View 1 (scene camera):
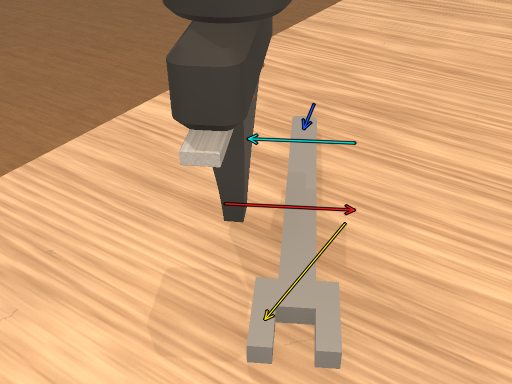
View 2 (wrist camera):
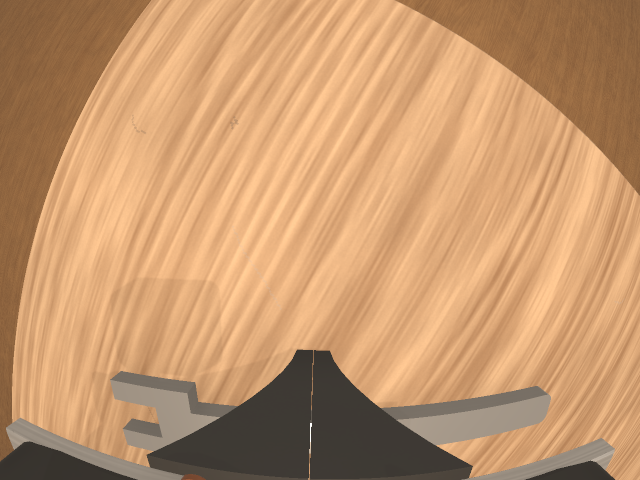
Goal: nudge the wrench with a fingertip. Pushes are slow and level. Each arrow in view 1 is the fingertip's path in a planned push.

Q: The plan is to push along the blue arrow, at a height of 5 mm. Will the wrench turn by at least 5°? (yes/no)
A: no
